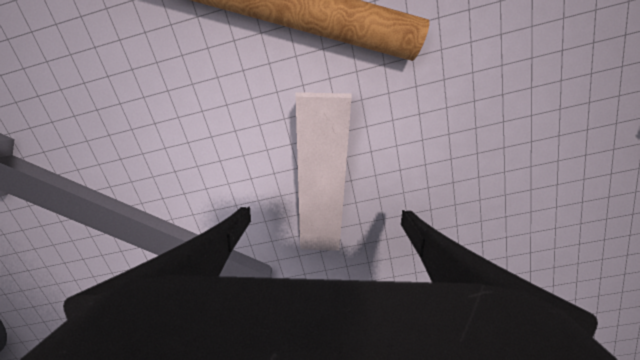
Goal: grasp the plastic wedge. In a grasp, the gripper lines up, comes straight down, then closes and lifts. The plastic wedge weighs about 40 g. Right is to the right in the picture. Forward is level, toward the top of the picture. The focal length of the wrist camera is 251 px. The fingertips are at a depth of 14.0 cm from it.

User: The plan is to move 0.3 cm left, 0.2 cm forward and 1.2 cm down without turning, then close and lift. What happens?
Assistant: The fingers miss it, and close on air.

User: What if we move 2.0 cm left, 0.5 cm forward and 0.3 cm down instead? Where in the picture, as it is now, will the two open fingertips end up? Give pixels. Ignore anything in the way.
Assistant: [217, 204] and [365, 207]

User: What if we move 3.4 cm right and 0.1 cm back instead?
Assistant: [310, 215] and [462, 219]

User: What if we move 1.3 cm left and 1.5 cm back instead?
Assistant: [230, 237] and [375, 241]

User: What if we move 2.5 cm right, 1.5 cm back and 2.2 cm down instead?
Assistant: [299, 220] and [427, 223]

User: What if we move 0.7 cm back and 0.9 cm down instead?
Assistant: [255, 218] and [396, 221]
